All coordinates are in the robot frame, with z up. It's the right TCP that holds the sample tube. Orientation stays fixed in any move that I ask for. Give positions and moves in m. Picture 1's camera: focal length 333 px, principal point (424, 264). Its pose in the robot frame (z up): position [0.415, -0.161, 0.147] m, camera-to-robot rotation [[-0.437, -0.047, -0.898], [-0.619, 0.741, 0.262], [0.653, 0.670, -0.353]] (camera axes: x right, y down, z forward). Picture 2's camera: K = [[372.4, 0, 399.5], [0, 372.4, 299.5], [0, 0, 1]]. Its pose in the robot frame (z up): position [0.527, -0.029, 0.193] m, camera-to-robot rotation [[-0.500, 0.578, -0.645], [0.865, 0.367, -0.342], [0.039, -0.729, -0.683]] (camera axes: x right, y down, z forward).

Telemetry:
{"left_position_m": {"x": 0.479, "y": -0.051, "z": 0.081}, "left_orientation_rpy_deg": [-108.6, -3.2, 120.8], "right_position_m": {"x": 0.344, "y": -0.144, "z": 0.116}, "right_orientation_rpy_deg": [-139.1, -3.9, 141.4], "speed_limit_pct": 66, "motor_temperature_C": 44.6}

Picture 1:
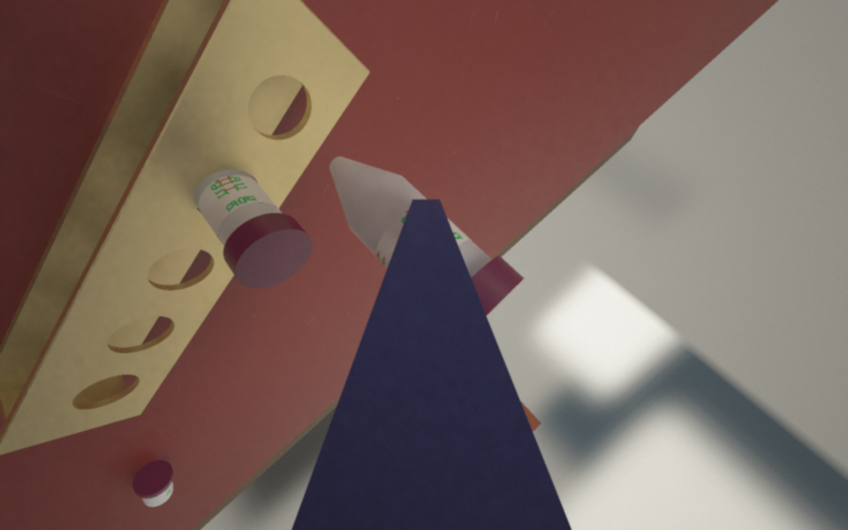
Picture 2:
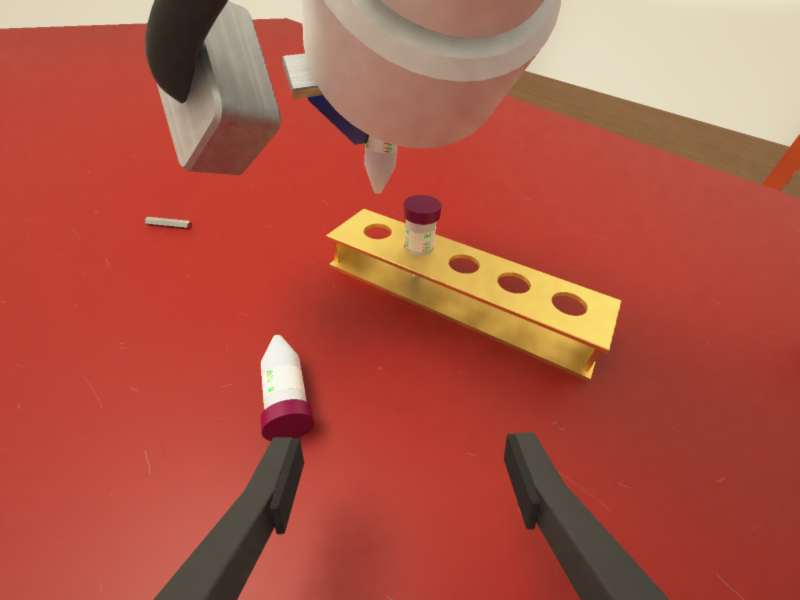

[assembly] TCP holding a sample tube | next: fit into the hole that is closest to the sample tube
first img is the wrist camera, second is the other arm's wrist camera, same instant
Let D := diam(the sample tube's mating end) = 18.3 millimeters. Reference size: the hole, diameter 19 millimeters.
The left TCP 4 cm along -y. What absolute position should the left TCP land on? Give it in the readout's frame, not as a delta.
{"x": 0.479, "y": -0.091, "z": 0.081}
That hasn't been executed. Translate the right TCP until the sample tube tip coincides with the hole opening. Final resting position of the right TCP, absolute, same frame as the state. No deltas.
{"x": 0.344, "y": -0.144, "z": 0.088}
